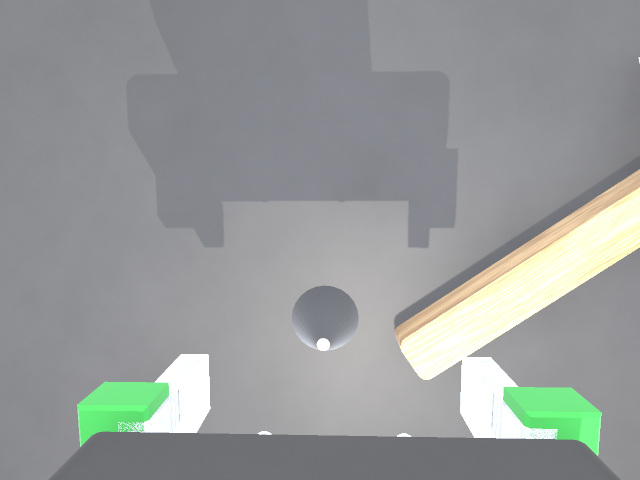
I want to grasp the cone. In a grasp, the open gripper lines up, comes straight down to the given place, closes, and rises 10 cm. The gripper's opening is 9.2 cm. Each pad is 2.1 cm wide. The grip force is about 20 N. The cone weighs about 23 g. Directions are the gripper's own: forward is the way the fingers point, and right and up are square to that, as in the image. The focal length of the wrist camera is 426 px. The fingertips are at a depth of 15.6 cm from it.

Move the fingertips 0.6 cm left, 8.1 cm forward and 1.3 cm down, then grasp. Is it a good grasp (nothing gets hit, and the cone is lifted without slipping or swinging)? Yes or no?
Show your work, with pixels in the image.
Open fingertips: (242, 339) and (406, 341)
Their height above the table: 3.1 cm
Way in: clear.
The fingers overlap it by 1.5 cm from their tips.
Width at the pads: 1.7 cm
Once gripped, the pads press on it about 20° from head-on.
Weight: about 23 g
Center of mass: (324, 325), 0.1 cm horizontally from the middle of where it's gripped
The pads can hold that.
Answer: Yes
